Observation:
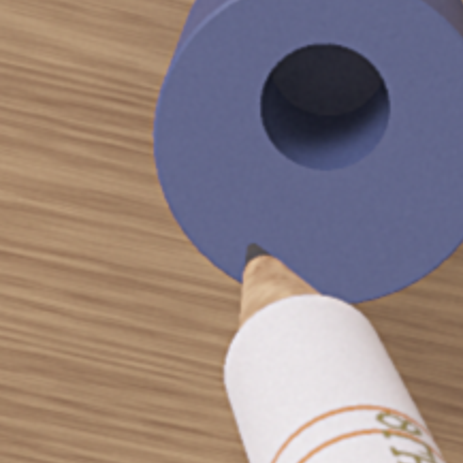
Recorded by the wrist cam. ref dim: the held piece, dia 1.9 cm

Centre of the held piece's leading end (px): [253, 249]
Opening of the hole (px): [325, 107]
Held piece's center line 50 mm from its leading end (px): [324, 417]
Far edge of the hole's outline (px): [318, 169]
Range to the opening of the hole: 29.1 cm
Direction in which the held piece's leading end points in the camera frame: [-0.22, -0.47, 0.86]
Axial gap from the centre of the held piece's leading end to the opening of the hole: 67.3 mm
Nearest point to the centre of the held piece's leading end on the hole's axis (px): [317, 250]
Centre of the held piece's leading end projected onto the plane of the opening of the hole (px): [274, 107]

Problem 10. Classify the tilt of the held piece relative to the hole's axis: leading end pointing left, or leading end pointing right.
Left

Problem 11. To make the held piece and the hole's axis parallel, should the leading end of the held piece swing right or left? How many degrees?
Right, 12°

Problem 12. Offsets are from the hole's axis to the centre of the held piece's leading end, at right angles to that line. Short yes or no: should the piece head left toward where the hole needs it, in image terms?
No

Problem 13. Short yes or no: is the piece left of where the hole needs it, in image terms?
Yes
